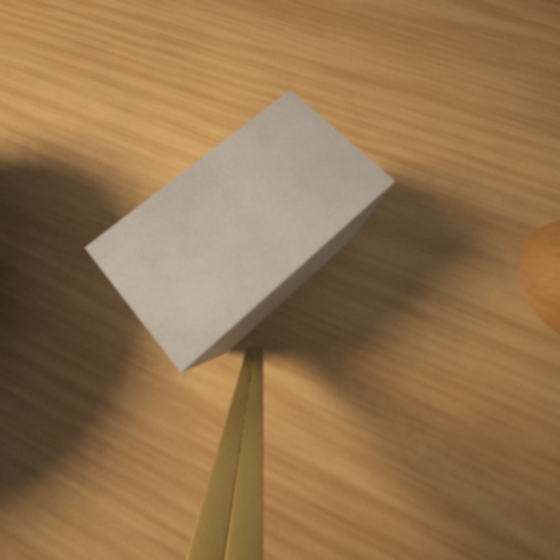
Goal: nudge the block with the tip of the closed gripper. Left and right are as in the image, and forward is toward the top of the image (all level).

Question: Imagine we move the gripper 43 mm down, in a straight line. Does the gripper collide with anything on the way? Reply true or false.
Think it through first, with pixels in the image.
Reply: Path of the gripper's tip: [255, 350] to [263, 344]
Height above the table: 17 mm to -26 mm
After 16 mm, a finger hits the table at [264, 350].
Answer: true

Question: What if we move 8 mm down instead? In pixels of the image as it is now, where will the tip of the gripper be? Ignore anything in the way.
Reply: [257, 348]
